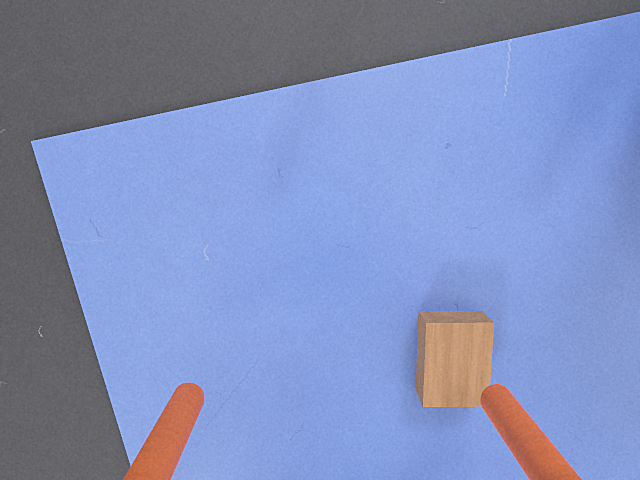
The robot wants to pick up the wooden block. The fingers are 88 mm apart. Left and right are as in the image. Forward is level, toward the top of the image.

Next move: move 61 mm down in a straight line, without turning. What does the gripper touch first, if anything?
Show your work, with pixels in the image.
Path of the gripper's tip: (342, 396) to (334, 328)
Height above the table: 41 mm to -19 mm
After 28 mm, a finger hits the wooden block at (476, 364).
Answer: The wooden block
